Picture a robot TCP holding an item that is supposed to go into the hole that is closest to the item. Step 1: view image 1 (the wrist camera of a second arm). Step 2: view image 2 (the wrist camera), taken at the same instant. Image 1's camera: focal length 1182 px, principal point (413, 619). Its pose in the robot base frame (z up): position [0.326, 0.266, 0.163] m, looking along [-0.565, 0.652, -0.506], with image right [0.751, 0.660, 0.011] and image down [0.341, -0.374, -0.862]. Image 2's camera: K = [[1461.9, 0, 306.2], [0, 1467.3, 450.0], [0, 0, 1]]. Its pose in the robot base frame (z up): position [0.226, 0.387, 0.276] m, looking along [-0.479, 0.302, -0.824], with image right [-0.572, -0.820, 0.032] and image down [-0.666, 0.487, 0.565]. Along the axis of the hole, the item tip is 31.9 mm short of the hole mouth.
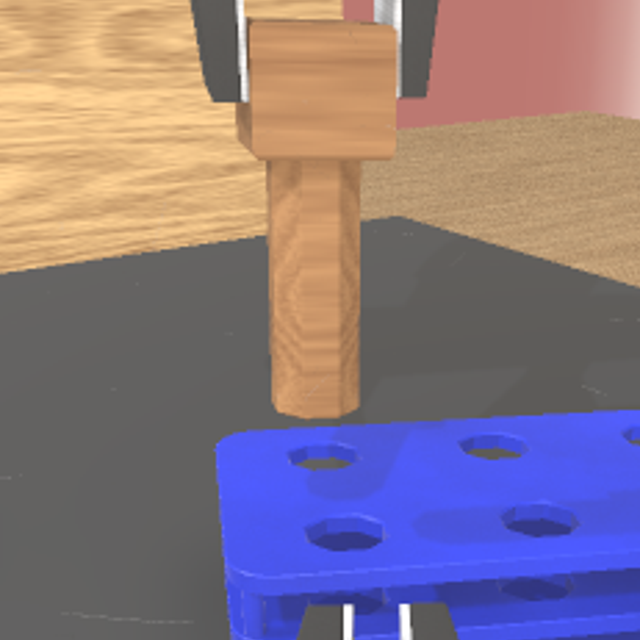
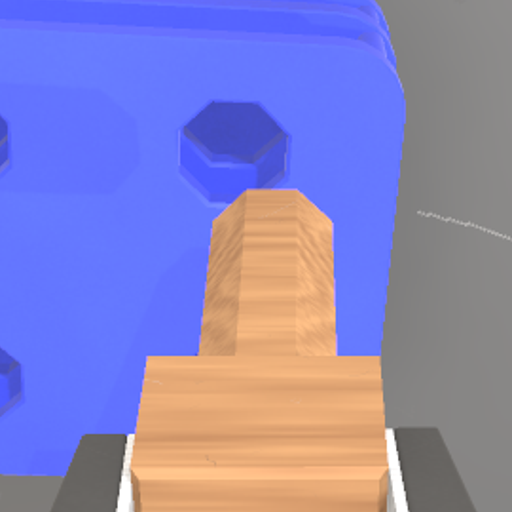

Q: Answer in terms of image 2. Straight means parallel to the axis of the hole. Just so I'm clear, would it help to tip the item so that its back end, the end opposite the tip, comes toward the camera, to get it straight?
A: Yes

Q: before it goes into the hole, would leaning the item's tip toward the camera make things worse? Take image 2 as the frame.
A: yes

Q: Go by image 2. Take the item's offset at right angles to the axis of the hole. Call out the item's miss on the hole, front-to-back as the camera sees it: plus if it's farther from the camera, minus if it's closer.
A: +0.8 mm
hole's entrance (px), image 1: (346, 531)
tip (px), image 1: (315, 406)
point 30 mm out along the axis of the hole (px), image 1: (344, 413)
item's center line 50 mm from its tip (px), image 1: (313, 172)
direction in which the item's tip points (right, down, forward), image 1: [-0.03, 0.88, 0.47]
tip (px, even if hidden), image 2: (272, 241)
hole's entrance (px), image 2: (233, 155)
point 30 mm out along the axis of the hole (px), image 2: (231, 232)
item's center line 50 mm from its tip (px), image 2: (266, 427)
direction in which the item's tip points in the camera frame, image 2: [0.00, -0.59, 0.81]
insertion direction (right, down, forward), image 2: [-0.03, -0.57, 0.82]
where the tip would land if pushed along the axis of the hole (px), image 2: (270, 159)
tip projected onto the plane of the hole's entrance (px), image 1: (319, 532)

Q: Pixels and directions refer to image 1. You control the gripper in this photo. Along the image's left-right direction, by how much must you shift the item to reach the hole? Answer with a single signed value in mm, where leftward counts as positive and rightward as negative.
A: -6.6 mm

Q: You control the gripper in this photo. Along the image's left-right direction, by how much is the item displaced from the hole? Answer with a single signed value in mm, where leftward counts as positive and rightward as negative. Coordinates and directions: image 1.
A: +6.6 mm
